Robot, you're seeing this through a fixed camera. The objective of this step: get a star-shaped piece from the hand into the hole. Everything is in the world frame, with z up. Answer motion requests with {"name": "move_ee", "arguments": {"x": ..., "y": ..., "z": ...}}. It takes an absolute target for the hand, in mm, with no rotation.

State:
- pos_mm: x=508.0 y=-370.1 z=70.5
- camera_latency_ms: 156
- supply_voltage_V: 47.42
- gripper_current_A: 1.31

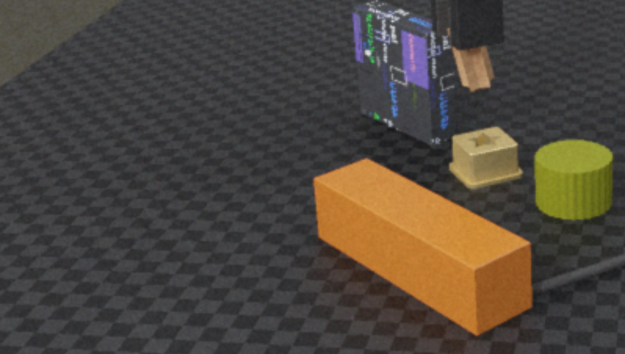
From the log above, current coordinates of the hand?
x=508.0 y=-370.1 z=70.5
